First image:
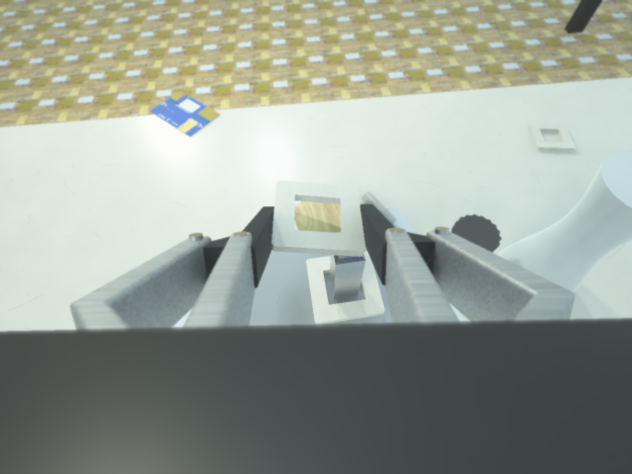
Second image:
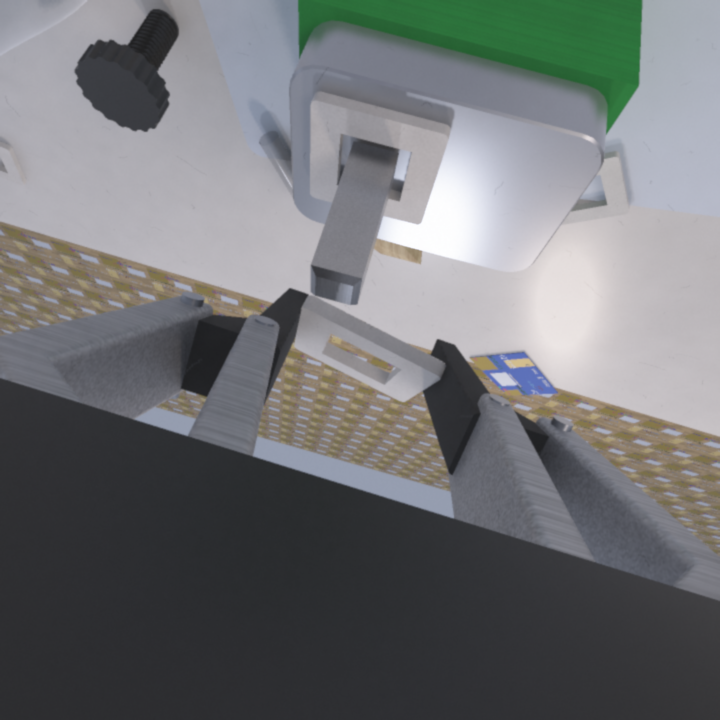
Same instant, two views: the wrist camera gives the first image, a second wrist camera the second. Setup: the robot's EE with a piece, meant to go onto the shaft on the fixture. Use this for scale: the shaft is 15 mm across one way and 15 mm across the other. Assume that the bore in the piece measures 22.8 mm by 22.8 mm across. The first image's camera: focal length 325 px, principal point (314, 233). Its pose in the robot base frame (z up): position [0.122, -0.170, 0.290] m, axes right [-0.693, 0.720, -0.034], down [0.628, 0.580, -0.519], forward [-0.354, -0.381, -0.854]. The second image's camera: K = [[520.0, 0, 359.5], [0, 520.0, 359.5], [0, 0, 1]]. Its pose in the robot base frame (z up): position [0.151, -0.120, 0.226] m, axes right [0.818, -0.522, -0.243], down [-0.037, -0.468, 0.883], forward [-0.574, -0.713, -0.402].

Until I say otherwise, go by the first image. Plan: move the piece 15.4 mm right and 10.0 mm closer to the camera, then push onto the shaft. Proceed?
Not yet. Swing the piece's back end 9.0° left and 8.4° closer to the camera, pivoting on its leading end. Roll it 7.2° counterclockwise, as seen from its back end. Then make that move, and guide it straight on.
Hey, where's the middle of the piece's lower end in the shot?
(317, 219)
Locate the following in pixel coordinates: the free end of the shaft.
(347, 247)
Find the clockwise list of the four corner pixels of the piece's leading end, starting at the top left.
(276, 186), (355, 192), (364, 257), (271, 251)
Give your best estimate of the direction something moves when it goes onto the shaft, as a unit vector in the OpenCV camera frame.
[0.03, 0.52, 0.85]
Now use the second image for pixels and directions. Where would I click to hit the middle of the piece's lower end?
(365, 348)
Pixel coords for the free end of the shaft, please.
(333, 291)
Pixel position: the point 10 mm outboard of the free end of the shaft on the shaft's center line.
(324, 320)
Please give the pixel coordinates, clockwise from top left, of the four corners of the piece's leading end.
(308, 292), (448, 364), (408, 391), (299, 336)
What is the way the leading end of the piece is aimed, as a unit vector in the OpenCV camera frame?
[0.42, -0.86, 0.29]
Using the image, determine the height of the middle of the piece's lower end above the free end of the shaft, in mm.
9.3 mm
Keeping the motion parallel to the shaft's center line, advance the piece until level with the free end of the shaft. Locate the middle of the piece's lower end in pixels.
(372, 322)
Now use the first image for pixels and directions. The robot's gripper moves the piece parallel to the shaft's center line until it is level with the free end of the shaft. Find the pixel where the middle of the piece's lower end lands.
(317, 229)
